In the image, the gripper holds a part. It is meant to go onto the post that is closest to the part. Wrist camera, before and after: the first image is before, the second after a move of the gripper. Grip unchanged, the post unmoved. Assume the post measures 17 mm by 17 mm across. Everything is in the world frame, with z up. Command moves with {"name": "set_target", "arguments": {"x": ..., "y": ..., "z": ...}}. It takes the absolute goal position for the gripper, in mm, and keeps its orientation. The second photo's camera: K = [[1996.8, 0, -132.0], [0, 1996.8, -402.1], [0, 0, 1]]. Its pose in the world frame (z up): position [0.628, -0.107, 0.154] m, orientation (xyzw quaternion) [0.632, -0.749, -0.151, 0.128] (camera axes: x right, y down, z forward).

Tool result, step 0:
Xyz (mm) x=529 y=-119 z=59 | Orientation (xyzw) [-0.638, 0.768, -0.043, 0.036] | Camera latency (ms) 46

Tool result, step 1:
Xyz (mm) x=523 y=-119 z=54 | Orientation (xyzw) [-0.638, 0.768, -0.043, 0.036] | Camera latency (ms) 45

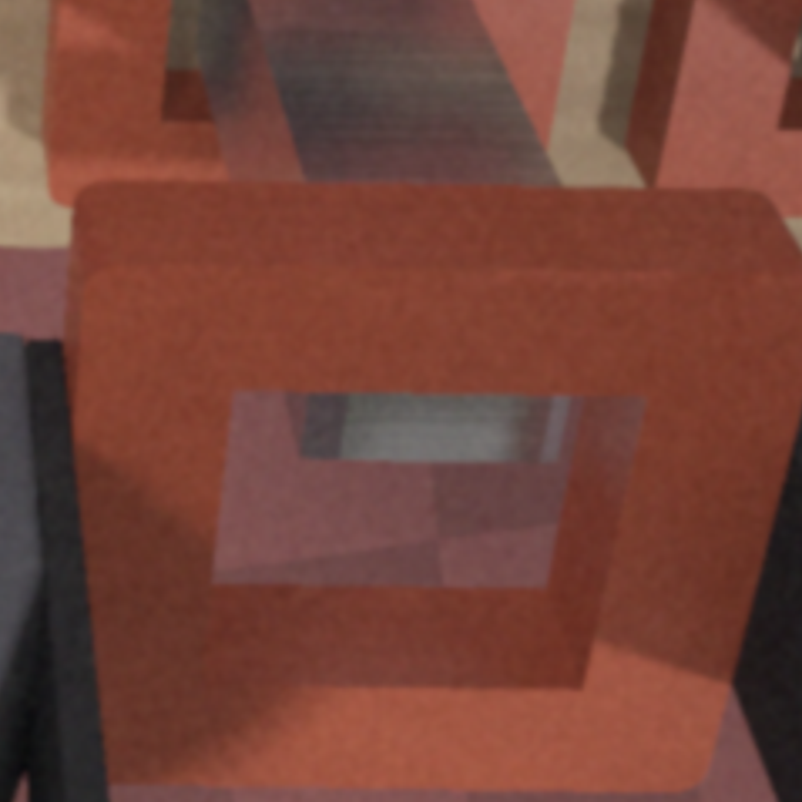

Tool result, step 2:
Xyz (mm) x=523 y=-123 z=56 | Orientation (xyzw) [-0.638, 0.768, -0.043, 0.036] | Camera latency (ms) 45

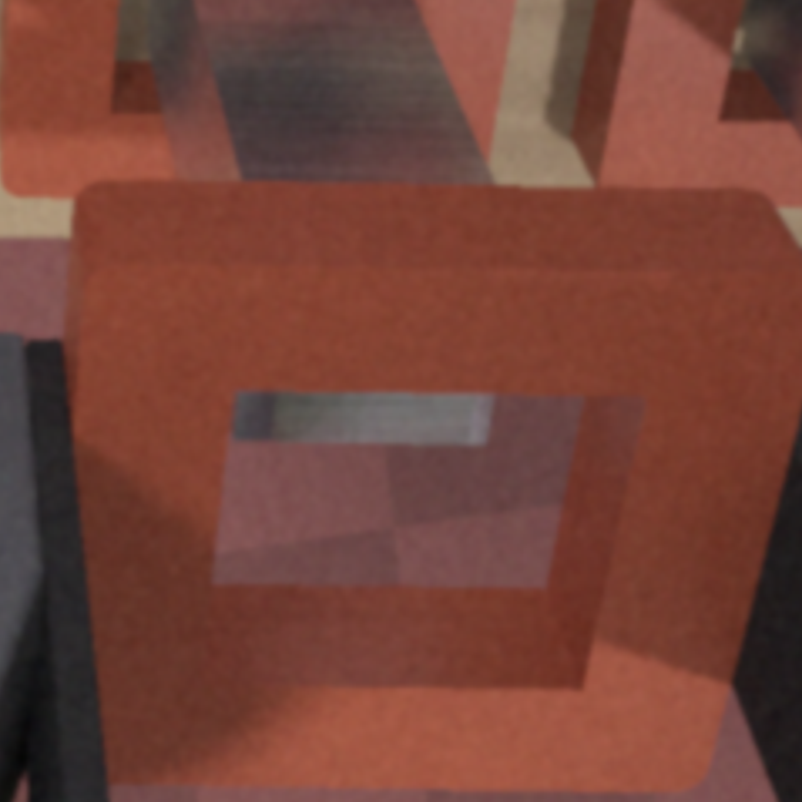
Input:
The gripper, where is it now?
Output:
x=523 y=-123 z=56
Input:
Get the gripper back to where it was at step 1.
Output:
{"name": "set_target", "arguments": {"x": 523, "y": -119, "z": 54}}
